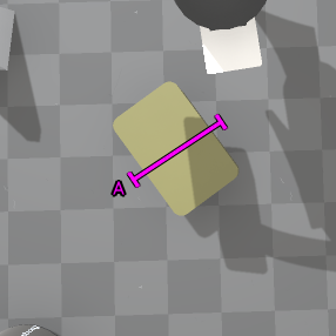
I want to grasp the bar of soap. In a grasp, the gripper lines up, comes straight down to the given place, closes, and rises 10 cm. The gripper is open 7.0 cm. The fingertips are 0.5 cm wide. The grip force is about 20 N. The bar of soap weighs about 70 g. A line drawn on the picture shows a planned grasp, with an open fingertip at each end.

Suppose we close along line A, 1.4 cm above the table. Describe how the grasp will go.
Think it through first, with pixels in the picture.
Open fingertips: (133, 179) and (221, 122)
Way in: clear.
The fingers overlap it by 0.9 cm from their tips.
Width at the pads: 4.9 cm
Once gripped, the pads press on it head-on.
Weight: about 70 g
Center of mass: (178, 148), 0.2 cm horizontally from the middle of where it's gripped
The pads can hold that.
Answer: It's held firmly, and lifts cleanly.
